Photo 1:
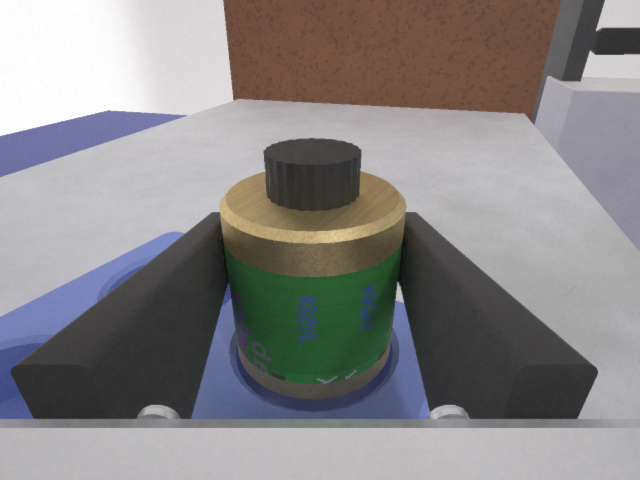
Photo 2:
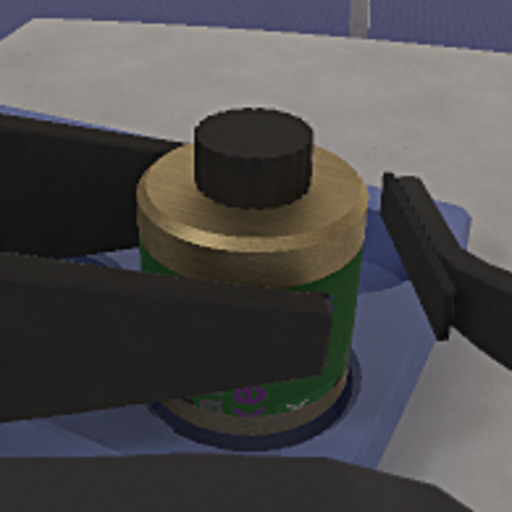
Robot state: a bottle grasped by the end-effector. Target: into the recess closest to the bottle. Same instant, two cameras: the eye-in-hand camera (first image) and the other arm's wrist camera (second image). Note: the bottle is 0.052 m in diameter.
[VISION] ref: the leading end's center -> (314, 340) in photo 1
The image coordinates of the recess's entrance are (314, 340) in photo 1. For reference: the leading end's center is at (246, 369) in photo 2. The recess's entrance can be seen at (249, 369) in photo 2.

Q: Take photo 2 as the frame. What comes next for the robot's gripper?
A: It's lined up and straight, so slide it straight in.
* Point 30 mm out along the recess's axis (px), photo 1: (313, 267)
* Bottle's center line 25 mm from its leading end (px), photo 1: (313, 281)
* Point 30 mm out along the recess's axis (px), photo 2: (252, 274)
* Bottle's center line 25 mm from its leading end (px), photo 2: (249, 291)
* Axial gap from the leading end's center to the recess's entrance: 0.2 mm
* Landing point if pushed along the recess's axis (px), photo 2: (246, 369)
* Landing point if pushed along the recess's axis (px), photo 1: (314, 341)
